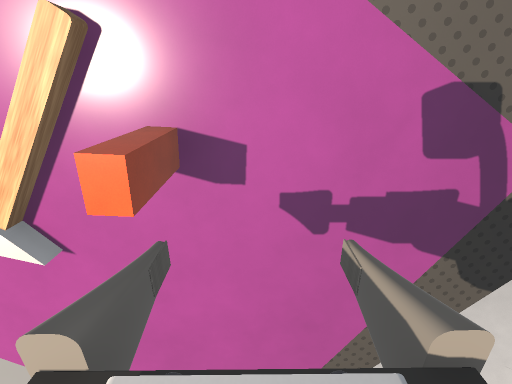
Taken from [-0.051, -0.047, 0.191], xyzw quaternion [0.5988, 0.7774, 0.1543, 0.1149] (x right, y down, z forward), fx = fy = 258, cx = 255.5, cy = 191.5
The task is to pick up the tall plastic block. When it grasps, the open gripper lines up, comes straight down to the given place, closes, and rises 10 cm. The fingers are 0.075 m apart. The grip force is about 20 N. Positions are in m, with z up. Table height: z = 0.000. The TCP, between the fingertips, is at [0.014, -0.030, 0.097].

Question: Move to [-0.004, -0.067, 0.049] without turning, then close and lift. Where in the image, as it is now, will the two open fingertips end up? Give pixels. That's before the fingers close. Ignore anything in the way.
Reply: [134, 164] and [265, 163]

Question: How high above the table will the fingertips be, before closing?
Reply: 0.049 m

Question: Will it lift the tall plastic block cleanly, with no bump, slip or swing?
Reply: No.

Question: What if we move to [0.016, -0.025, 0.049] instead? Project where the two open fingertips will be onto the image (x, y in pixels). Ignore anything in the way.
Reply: [199, 211] and [322, 210]

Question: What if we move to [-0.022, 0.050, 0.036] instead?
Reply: [331, 177] and [449, 176]

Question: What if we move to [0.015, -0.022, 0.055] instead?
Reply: [203, 214] and [330, 213]

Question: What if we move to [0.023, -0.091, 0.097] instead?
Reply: [21, 240] and [199, 238]

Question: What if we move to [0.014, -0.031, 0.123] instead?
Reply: [143, 297] and [362, 295]

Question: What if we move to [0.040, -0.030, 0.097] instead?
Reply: [161, 297] and [320, 296]

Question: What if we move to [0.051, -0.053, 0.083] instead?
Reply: [124, 286] and [266, 285]
